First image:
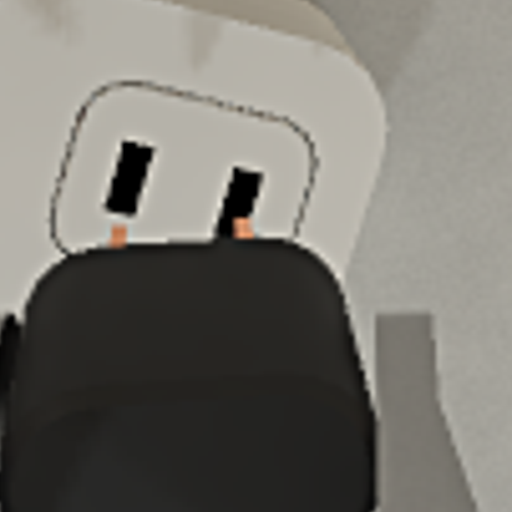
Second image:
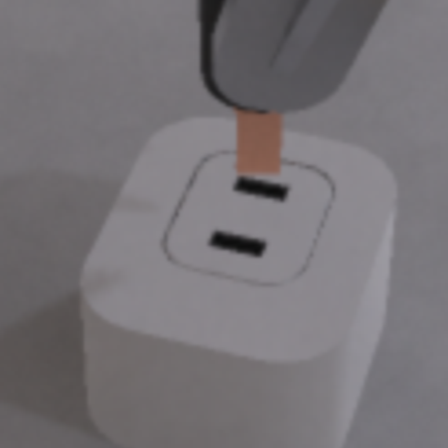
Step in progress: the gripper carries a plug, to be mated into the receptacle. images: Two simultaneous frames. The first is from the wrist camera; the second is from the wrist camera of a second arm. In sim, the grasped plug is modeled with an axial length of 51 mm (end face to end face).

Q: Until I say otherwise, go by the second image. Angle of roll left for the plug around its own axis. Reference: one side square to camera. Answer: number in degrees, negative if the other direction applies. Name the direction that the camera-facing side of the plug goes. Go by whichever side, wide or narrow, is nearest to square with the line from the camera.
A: -4
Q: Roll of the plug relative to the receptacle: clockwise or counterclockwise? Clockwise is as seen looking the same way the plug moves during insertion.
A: counterclockwise
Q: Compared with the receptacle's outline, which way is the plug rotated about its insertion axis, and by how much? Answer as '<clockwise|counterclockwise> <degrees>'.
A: counterclockwise 19
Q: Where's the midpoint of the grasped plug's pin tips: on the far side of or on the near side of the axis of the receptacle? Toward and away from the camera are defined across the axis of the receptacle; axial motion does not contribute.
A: near side
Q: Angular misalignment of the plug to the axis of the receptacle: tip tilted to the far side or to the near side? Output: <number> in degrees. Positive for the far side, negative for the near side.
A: 4
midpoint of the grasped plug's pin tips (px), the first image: [182, 248]
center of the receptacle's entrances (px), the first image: [184, 192]
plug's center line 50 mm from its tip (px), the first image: [192, 478]
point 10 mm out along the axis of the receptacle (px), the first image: [192, 222]
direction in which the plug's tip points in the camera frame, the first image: [-0.11, -0.21, 0.97]
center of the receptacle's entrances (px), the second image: [249, 215]
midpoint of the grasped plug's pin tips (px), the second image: [256, 140]
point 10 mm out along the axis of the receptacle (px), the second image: [251, 166]
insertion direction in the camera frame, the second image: [-0.02, 0.75, 0.66]
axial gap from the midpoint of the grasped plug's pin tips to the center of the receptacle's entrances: 16.3 mm
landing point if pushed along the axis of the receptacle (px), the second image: [253, 223]
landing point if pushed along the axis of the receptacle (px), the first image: [170, 198]
